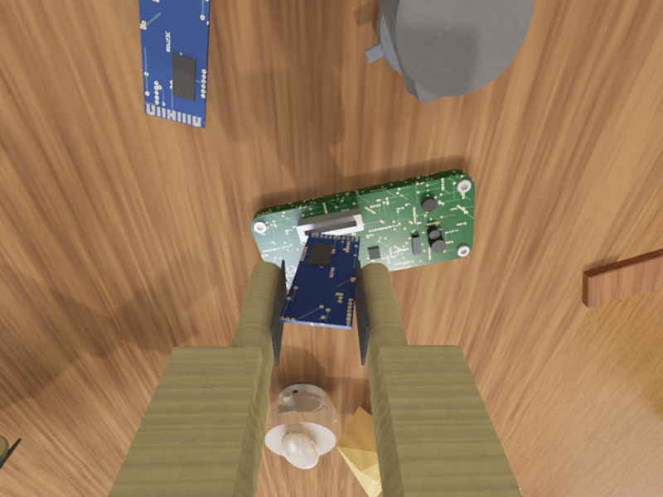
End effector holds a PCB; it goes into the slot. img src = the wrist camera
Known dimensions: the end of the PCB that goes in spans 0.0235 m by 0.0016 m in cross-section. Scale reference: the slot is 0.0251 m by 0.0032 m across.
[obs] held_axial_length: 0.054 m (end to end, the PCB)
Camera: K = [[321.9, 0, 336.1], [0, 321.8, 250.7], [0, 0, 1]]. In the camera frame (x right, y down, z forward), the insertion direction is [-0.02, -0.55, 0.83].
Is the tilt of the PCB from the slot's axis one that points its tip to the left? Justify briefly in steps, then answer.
Tip at [334, 235]
50 mm back along its center line: [317, 314]
If it were straight, that would be at [337, 313]
The difference has a component of 20.1 px to the left
At about 3.03 px/mm, that's 20.1 / 3.03 = 6.6 mm
Its rear end leans asin(6.6 / 50) = 8° that way, so its tip points to the right
So: no
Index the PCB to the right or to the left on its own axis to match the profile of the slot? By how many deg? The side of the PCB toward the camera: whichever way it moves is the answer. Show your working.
Across its tip, its midline runs from [309, 233] to [360, 238]
Matched to the slot, that would run from [310, 238] to [359, 232]
So it's rolled about 14° to the right
So: left, 14°
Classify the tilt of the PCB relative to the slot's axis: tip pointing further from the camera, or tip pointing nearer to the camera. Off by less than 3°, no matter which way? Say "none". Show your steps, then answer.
Tip at [334, 235]
50 mm back along its center line: [317, 314]
If it were straight, that would be at [337, 313]
The difference has a component of 1.6 px further from the camera
At about 2.2 px/mm, that's 1.6 / 2.2 = 0.7 mm
Its rear end leans asin(0.7 / 50) = 1° that way, so its tip points nearer to the camera
So: none
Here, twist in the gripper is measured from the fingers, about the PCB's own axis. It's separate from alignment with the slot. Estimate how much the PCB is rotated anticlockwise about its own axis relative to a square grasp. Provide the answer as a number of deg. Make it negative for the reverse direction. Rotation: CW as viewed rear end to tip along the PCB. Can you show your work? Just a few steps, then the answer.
Across its tip, its midline runs from [309, 233] to [360, 238]
Square in the fingers, that would run from [309, 233] to [360, 238]
So it's rolled about 0°
So: 0
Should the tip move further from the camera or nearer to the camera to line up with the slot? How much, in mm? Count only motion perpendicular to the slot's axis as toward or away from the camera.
nearer, 1.8 mm
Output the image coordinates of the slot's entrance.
[330, 228]
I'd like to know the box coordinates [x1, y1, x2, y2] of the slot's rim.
[303, 220, 357, 236]
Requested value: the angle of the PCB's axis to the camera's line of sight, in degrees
32°
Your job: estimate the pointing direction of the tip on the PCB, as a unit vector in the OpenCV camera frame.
[0.11, -0.56, 0.82]
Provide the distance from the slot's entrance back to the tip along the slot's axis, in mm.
3.6 mm
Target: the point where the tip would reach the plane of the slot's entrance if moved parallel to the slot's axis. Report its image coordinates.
[334, 231]
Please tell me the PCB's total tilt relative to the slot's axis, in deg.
8°
